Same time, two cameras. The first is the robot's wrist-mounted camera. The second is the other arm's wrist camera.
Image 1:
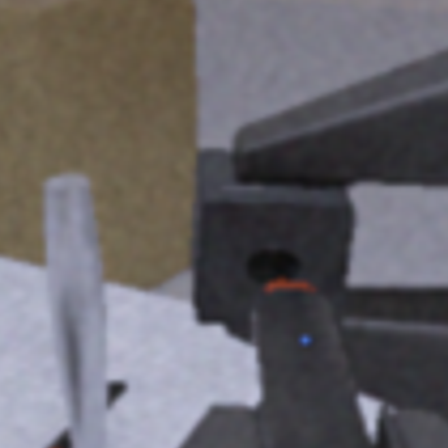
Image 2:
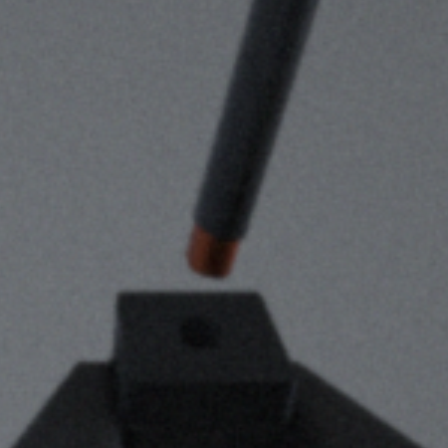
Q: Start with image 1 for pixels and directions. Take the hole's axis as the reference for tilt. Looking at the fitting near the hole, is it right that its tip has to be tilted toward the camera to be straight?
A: Yes
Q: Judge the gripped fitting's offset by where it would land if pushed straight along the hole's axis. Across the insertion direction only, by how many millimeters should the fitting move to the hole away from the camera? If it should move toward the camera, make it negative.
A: -1 mm
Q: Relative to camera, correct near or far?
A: Near
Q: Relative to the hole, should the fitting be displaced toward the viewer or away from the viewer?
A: Toward the viewer
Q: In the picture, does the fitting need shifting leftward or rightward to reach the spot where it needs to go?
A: It needs shifting leftward.
